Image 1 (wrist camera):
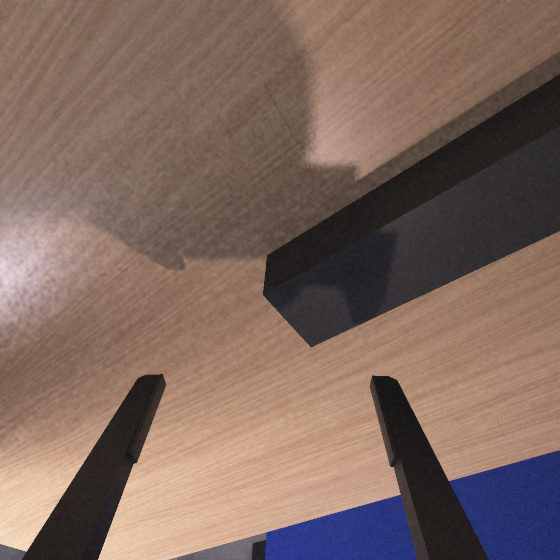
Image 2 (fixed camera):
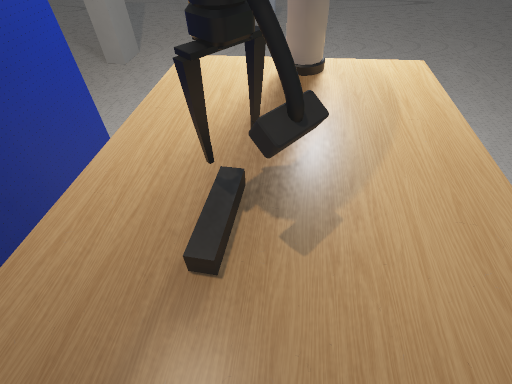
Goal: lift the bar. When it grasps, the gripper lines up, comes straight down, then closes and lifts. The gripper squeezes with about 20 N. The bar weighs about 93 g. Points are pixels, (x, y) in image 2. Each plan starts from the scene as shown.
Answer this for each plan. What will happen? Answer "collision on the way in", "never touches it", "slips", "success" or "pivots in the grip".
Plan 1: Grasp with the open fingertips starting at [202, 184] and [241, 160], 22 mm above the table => slips
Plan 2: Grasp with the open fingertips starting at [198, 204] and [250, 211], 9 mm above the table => success
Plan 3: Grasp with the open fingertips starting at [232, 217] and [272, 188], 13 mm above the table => collision on the way in
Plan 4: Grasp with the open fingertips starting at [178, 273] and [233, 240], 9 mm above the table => slips
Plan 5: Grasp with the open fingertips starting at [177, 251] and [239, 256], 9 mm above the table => success
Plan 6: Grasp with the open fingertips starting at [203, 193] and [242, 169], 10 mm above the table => slips
